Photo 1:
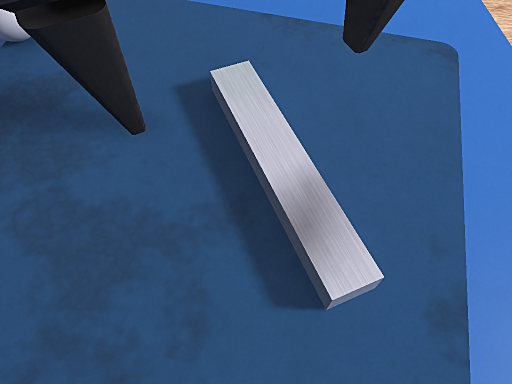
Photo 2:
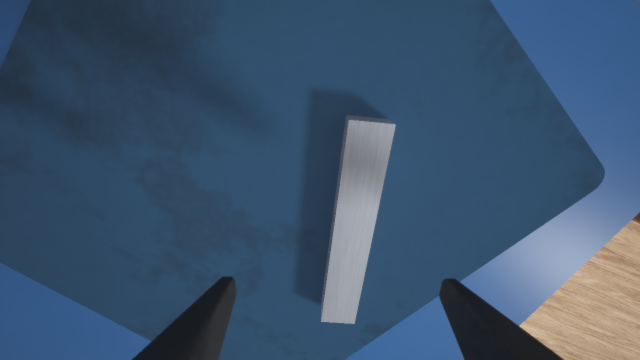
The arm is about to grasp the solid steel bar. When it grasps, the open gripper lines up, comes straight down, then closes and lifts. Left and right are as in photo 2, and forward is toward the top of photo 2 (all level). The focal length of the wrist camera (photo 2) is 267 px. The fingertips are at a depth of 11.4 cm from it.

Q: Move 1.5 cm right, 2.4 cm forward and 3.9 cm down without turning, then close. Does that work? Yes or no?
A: No

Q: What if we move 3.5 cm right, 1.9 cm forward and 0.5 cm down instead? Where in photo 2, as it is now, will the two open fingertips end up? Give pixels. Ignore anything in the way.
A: (318, 241) and (526, 243)

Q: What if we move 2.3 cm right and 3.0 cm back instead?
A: (292, 335) and (477, 336)

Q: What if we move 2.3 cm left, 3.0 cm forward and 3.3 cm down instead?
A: (200, 189) and (376, 191)

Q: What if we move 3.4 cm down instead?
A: (253, 238) and (414, 239)

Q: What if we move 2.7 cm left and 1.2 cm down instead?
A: (185, 266) and (372, 268)

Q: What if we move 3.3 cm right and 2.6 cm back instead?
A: (312, 328) and (500, 329)

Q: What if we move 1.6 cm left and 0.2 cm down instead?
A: (199, 282) and (401, 284)
